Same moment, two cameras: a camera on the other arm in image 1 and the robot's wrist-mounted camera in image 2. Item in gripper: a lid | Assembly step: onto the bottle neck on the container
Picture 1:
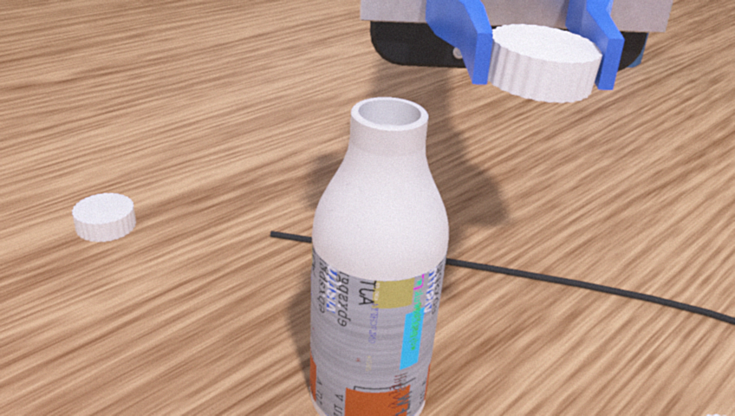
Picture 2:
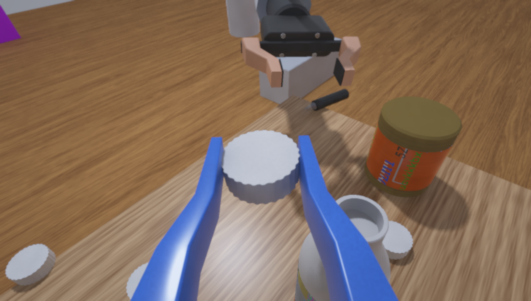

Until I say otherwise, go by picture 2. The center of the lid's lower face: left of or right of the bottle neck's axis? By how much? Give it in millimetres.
Left, 41.8 mm

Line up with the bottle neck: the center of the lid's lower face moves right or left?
Right

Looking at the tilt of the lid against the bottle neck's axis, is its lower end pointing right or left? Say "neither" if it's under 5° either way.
neither

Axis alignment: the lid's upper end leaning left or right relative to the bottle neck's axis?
Left
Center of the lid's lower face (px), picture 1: (536, 80)
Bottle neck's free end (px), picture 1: (389, 112)
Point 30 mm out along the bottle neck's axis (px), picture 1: (397, 15)
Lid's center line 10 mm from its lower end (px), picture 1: (545, 46)
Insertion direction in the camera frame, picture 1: [-0.05, 0.84, 0.53]
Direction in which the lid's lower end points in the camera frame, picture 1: [-0.10, 0.84, 0.53]
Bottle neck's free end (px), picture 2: (359, 216)
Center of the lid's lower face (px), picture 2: (262, 174)
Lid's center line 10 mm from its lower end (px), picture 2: (259, 156)
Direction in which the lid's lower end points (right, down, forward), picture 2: [0.08, 0.74, 0.67]
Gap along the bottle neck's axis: 17.7 mm
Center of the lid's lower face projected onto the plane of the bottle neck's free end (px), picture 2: (263, 200)
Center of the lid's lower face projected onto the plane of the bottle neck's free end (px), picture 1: (525, 136)
